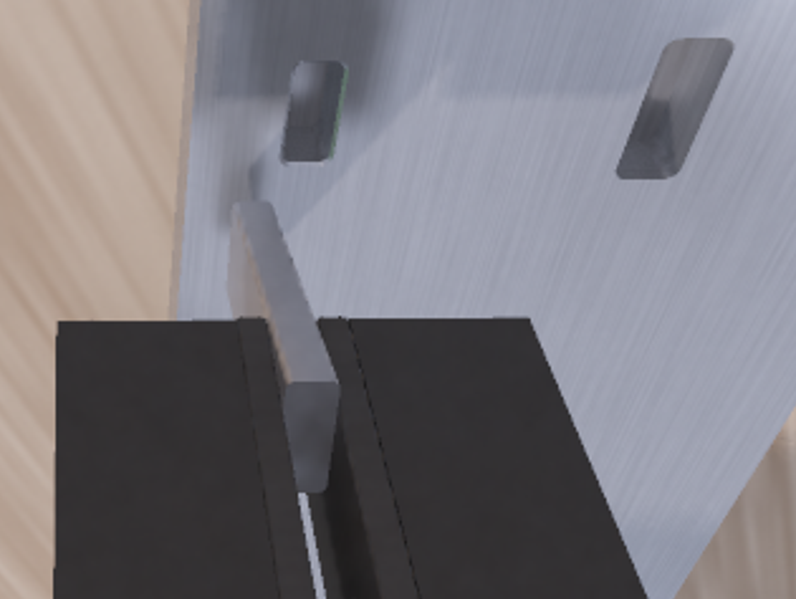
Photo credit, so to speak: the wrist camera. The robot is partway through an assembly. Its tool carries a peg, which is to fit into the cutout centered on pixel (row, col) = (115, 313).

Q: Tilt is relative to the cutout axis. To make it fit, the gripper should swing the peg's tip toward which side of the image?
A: Right
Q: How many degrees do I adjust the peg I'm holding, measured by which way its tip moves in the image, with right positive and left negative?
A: 4°
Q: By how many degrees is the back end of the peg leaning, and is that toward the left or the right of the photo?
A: 4°, toward the right.
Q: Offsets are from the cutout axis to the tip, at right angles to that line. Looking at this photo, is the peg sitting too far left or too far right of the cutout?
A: It's sitting too far left.
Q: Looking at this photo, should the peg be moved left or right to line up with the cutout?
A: It should be moved right.
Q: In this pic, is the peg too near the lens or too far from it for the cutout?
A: Too far
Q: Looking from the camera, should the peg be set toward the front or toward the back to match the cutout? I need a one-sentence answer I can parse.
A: It should be set toward the front.
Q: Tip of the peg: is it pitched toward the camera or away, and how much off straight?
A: Away, 12°
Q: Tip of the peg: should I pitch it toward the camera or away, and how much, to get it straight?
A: Toward, 12°
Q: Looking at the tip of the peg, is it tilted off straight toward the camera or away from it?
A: Away
